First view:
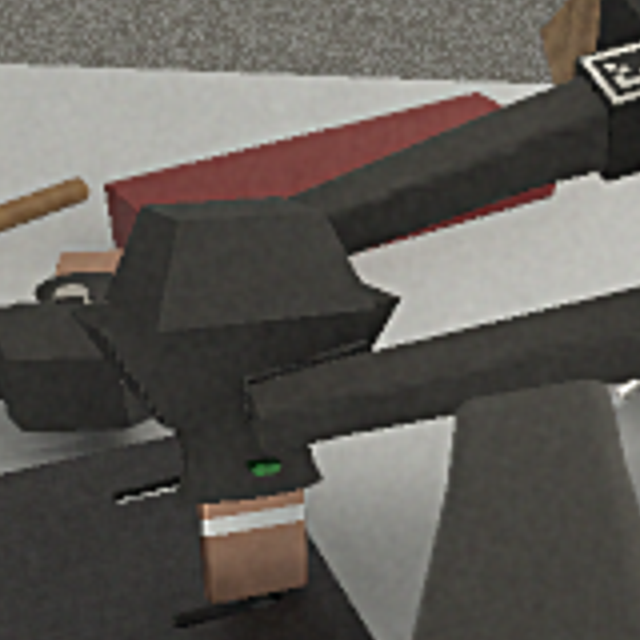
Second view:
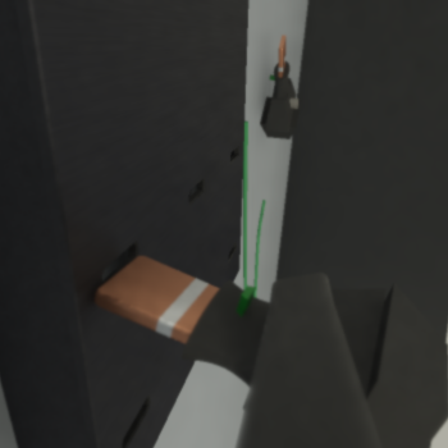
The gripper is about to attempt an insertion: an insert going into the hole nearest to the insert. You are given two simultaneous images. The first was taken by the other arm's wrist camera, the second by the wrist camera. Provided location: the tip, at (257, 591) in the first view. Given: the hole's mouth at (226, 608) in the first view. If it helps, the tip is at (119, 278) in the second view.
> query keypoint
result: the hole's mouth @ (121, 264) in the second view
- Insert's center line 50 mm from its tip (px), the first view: (240, 332)
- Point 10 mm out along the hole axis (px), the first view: (220, 567)
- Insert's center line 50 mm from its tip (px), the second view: (334, 371)
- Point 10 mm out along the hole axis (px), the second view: (165, 269)
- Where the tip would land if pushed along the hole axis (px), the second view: (111, 277)
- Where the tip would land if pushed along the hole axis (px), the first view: (258, 598)
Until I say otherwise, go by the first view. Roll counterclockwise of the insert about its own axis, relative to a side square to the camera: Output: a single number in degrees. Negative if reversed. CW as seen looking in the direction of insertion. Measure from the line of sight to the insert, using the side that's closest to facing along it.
20
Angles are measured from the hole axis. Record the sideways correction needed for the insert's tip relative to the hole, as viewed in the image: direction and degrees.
Right, 3°
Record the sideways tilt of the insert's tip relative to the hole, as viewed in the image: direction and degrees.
Left, 3°
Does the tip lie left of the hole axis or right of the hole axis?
Right
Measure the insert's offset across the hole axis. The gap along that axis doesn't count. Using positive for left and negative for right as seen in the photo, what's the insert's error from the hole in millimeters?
-6 mm
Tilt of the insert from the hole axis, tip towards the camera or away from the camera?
Towards
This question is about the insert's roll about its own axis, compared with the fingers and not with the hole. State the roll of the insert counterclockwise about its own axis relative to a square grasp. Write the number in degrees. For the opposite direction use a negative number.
0
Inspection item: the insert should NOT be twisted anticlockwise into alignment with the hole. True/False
True
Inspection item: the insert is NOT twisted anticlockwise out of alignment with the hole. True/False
False
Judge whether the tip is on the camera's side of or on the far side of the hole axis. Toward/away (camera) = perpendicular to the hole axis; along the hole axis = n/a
Far side
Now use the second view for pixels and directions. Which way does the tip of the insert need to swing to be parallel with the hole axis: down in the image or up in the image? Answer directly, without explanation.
Down
